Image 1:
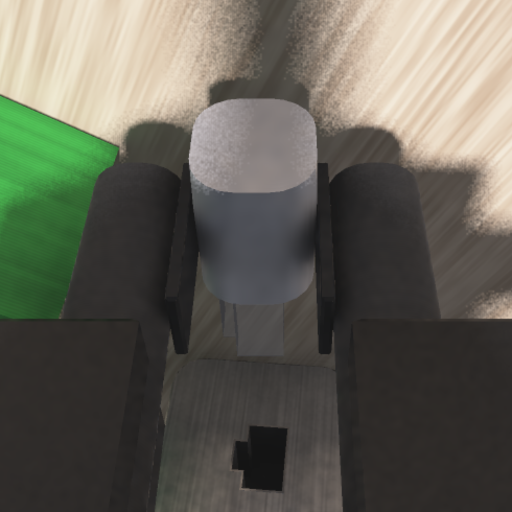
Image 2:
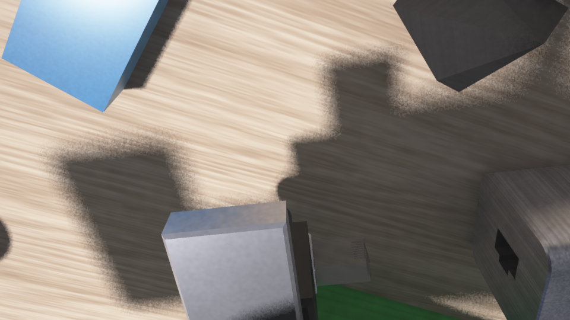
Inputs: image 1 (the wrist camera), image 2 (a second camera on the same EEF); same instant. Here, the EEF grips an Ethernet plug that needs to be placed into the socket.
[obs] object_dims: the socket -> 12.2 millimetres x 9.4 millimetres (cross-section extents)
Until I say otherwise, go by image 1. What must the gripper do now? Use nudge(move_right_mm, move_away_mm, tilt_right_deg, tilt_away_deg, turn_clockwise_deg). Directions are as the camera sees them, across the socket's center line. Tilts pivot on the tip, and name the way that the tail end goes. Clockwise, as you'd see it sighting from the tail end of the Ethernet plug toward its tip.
nudge(-0.4, -3.0, 0, 0, 5)
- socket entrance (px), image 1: [265, 457]
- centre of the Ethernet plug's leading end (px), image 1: [261, 323]
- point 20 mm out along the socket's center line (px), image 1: [262, 401]
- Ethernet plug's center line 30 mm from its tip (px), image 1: [255, 174]
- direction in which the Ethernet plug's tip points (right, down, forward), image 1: [0.00, 0.68, 0.74]
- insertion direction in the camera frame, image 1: [0.00, 0.68, 0.74]
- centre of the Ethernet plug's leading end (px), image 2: [367, 258]
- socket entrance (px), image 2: [506, 252]
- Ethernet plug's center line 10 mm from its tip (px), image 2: [331, 261]
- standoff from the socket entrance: 37.0 mm
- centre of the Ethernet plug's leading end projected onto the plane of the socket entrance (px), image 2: [501, 245]
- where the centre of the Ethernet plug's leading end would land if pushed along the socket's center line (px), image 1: [266, 441]
